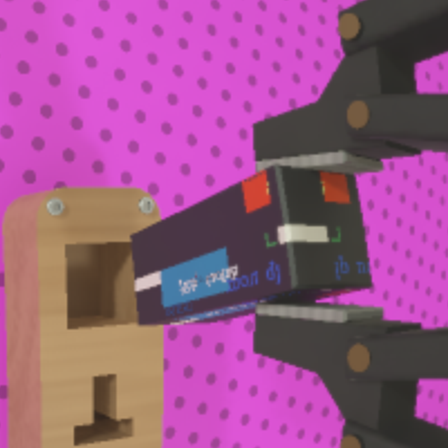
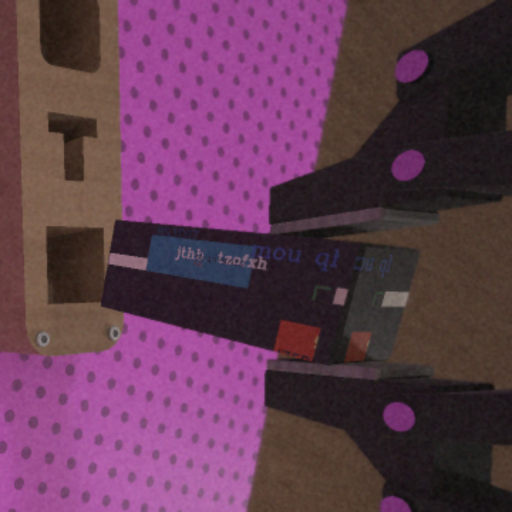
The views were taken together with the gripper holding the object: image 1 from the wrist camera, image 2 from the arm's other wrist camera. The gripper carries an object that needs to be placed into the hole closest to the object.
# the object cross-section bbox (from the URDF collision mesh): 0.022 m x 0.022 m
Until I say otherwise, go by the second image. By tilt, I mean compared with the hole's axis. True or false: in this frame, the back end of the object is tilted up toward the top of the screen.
False
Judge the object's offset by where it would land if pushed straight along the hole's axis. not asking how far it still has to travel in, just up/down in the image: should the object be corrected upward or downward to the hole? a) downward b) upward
b
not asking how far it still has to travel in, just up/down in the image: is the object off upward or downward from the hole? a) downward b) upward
a
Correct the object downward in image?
No
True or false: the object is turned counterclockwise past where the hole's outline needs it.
False
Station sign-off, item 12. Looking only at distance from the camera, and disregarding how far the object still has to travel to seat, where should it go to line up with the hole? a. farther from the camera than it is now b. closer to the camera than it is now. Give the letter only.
a
